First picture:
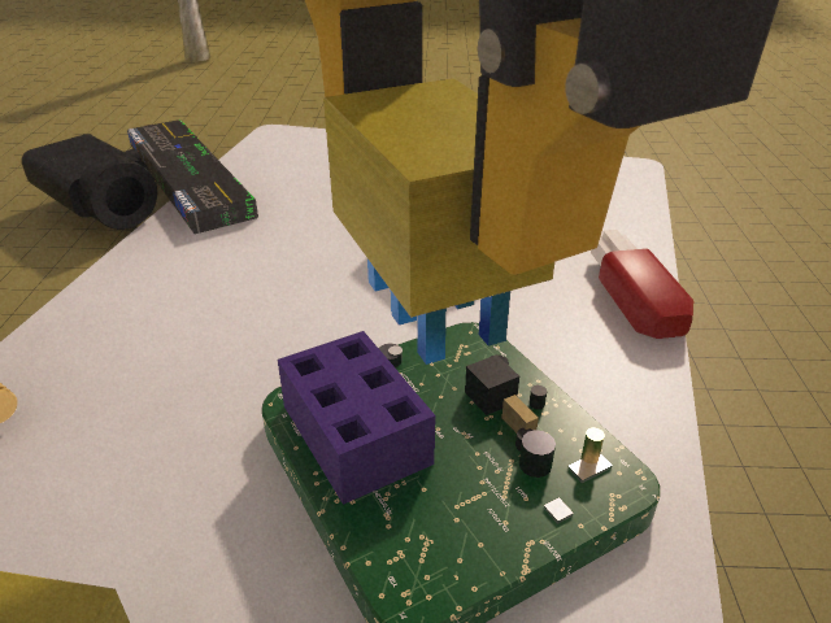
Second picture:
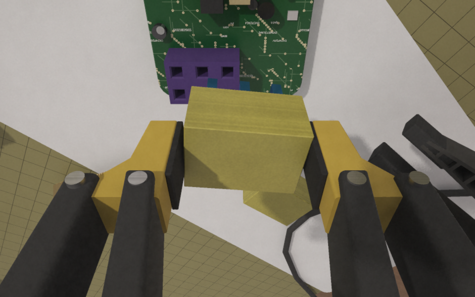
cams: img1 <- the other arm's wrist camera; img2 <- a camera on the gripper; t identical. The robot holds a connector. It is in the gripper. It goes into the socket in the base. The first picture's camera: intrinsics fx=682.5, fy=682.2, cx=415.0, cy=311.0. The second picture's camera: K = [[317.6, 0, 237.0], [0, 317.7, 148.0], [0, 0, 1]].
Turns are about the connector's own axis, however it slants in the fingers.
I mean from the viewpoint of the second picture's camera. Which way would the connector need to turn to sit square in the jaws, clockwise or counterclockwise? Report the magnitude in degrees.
Counterclockwise, 6 degrees
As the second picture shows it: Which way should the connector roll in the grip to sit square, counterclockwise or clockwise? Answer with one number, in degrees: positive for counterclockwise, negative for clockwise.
6
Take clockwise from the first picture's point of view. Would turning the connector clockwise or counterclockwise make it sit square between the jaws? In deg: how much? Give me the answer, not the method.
Counterclockwise, 6 degrees
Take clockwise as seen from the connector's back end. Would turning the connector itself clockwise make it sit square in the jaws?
No
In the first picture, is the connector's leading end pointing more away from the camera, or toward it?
Away
